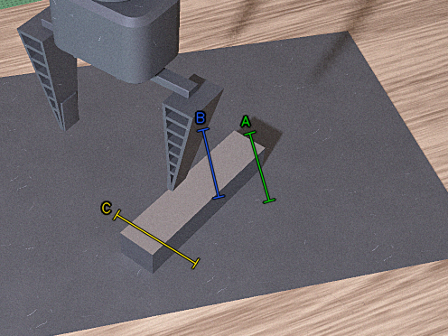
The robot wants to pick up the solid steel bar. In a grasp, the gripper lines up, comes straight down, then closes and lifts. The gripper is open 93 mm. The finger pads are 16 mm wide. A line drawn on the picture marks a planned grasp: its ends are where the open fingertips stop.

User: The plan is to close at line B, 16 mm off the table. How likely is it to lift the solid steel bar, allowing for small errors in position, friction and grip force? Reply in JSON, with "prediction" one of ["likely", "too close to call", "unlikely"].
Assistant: {"prediction": "unlikely"}
